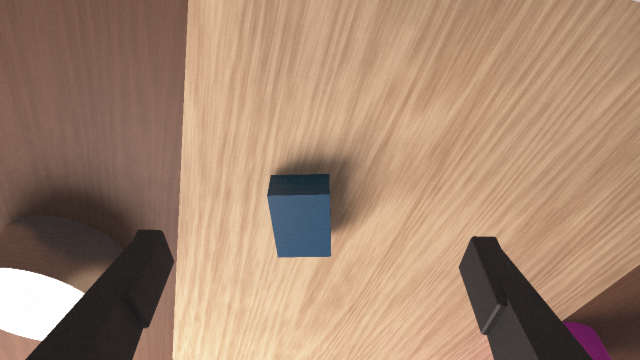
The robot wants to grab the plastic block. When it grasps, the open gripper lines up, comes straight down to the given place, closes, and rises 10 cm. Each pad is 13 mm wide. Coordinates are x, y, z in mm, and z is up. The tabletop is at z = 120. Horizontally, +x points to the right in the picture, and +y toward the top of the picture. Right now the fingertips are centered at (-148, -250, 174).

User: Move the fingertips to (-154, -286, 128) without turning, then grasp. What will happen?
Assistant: It's held firmly, and lifts cleanly.

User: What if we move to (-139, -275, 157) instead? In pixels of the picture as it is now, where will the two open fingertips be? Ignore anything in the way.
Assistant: (224, 255) and (459, 260)

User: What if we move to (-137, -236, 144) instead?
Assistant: (218, 151) and (480, 157)

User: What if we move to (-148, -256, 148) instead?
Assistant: (197, 202) and (440, 207)

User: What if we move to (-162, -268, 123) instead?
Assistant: (186, 182) and (389, 186)
